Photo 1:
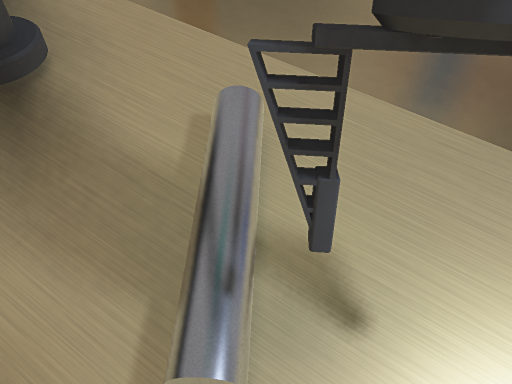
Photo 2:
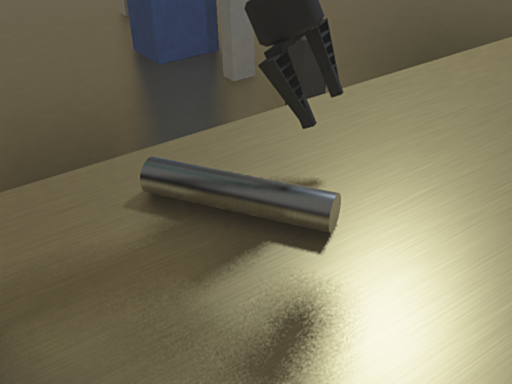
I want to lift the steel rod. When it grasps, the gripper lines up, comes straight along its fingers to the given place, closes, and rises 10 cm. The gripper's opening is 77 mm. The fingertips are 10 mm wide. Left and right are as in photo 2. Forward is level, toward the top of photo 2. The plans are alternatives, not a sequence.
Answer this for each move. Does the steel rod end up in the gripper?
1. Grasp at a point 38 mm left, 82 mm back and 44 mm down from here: No
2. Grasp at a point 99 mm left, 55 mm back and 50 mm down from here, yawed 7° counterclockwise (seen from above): No
